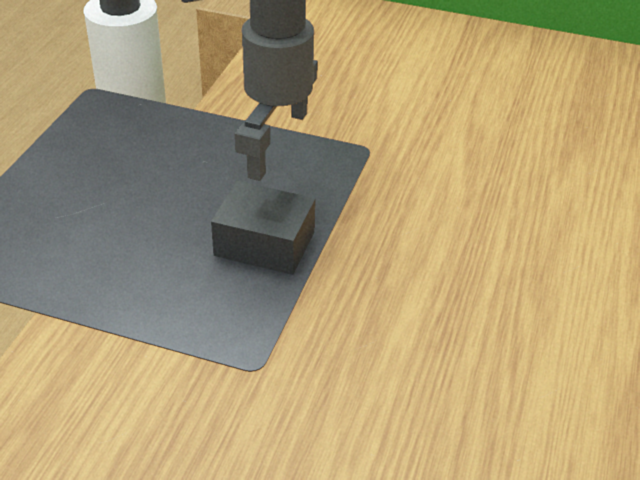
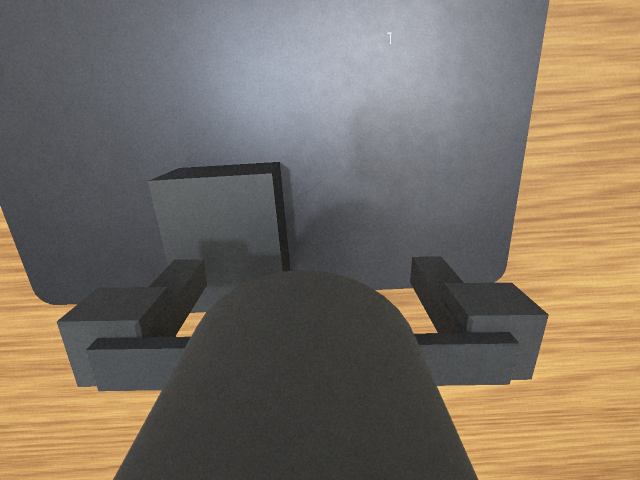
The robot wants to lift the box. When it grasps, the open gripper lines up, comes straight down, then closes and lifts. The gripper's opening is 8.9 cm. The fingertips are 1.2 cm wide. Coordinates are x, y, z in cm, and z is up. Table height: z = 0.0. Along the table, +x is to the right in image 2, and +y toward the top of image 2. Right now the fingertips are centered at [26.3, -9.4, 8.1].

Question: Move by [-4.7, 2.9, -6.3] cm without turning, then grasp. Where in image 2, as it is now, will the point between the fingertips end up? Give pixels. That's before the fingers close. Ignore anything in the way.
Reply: [228, 176]

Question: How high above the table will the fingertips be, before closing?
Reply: 1.7 cm

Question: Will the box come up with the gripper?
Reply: Yes.
